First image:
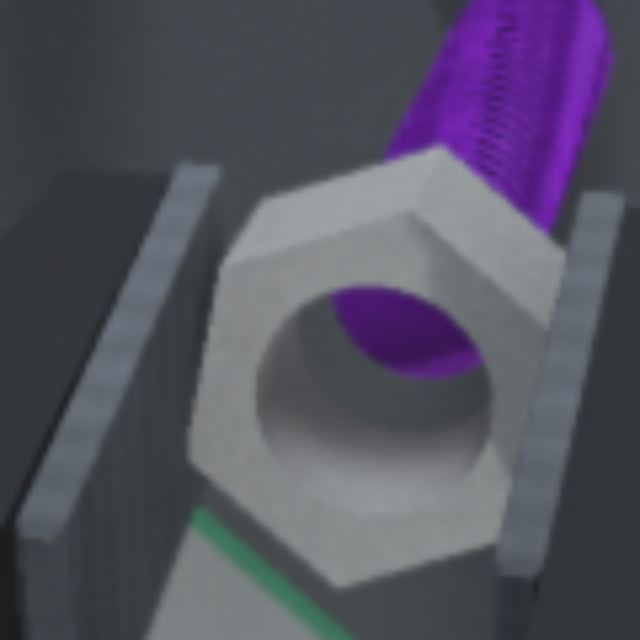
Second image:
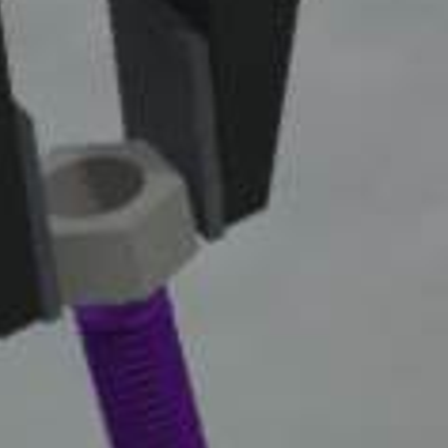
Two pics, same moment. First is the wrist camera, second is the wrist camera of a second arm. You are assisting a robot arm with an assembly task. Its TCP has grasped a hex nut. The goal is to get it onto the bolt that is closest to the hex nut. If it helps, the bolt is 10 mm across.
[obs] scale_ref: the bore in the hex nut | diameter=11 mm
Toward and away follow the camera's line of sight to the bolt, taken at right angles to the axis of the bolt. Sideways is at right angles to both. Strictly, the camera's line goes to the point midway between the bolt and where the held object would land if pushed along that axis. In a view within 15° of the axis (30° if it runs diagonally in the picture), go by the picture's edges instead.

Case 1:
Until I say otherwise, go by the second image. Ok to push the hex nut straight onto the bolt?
Yes. It's lined up and straight, so slide it straight on.
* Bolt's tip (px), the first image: (424, 288)
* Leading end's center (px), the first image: (408, 324)
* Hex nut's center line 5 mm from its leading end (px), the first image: (388, 368)
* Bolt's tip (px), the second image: (118, 295)
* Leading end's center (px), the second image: (108, 259)
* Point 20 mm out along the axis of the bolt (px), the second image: (72, 124)
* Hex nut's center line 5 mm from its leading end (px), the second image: (97, 217)
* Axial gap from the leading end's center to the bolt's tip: 0.44 cm
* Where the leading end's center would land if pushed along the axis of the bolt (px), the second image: (118, 295)
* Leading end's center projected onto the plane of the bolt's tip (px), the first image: (424, 288)
